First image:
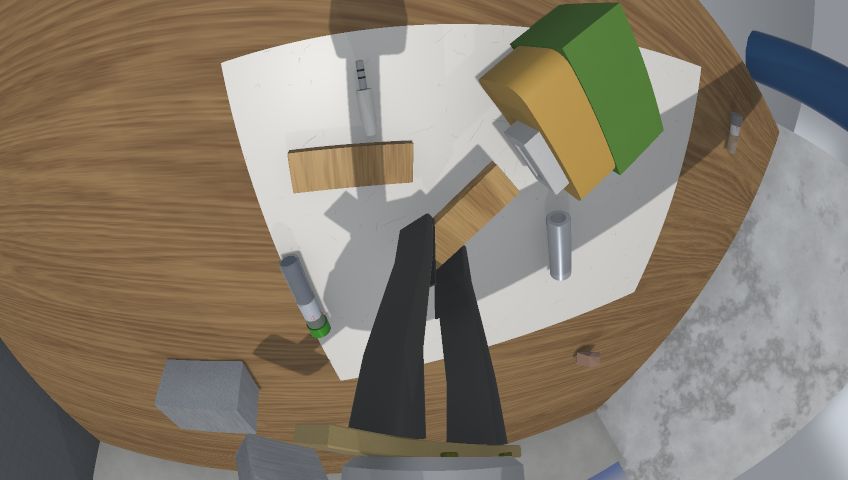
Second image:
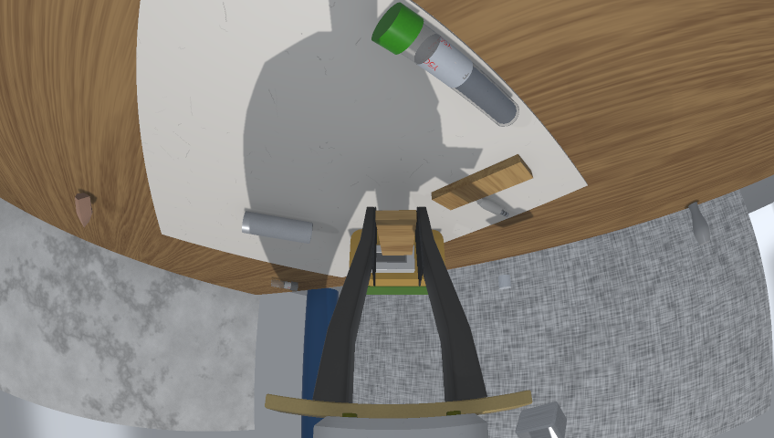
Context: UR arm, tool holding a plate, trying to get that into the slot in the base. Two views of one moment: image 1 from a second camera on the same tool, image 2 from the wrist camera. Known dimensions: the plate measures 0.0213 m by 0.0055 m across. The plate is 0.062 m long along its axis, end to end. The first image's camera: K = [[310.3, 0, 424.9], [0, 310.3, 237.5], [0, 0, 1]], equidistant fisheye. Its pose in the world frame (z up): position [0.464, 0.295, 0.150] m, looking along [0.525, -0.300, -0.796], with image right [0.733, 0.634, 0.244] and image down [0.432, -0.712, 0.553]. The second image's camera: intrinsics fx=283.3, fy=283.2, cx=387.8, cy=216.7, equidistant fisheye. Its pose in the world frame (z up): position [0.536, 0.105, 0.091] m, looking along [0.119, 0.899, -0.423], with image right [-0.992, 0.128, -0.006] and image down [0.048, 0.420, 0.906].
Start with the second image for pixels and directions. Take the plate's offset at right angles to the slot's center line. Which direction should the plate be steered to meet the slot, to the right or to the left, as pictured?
It should be steered to the left.
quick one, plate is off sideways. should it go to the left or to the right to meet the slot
to the left
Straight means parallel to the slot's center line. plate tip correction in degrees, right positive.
-2
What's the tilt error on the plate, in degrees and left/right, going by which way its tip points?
2° right
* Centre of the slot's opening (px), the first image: (530, 164)
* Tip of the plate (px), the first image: (506, 176)
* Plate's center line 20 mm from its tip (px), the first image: (477, 204)
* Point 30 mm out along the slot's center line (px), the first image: (486, 203)
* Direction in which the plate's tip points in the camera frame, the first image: [0.70, -0.67, -0.25]
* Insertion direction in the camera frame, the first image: [0.72, -0.65, -0.23]
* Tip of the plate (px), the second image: (397, 251)
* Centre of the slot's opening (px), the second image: (391, 257)
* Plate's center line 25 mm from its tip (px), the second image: (396, 239)
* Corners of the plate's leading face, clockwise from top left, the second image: (382, 248), (411, 247), (412, 255), (382, 255)
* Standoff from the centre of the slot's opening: 13.6 mm
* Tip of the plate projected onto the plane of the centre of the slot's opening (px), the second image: (396, 257)
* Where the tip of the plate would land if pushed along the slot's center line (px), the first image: (526, 158)
